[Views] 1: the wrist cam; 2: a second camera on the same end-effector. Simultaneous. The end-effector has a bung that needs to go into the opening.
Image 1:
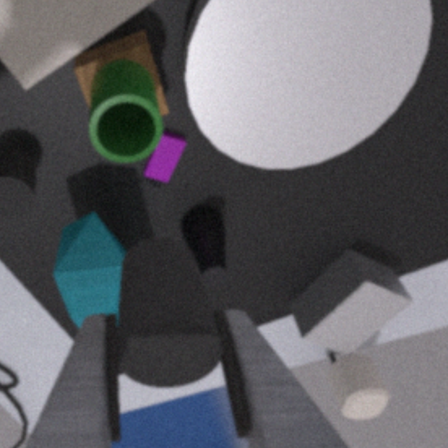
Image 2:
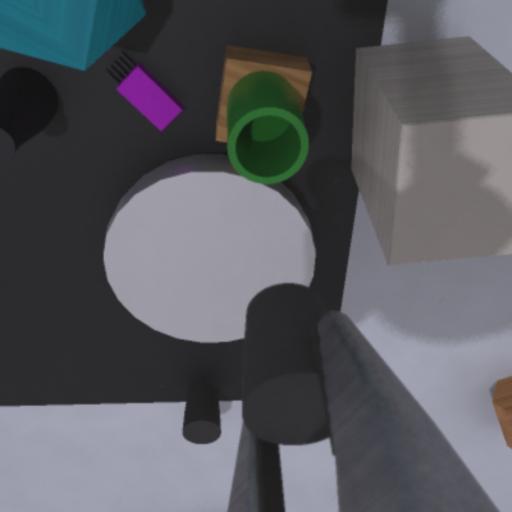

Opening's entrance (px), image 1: (126, 130)
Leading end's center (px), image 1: (158, 266)
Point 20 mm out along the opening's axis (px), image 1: (128, 155)
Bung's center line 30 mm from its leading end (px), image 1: (169, 351)
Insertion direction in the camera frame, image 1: [-0.03, -0.65, 0.76]
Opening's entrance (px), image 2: (268, 147)
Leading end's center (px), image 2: (285, 313)
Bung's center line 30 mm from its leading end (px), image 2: (297, 406)
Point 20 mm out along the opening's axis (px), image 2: (272, 173)
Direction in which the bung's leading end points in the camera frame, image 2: [-0.03, -0.65, 0.76]
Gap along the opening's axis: 84.8 mm
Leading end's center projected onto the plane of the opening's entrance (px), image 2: (265, 161)
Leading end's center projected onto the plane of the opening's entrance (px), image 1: (139, 126)
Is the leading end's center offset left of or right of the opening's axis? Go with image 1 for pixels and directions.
Right
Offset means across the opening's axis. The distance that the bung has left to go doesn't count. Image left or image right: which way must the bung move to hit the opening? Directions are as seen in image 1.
Image left
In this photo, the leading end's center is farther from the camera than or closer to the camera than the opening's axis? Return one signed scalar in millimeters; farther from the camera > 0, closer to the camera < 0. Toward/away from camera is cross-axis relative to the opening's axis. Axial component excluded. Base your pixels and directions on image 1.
-1.1
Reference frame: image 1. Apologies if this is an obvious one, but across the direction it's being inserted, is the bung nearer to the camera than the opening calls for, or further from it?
nearer
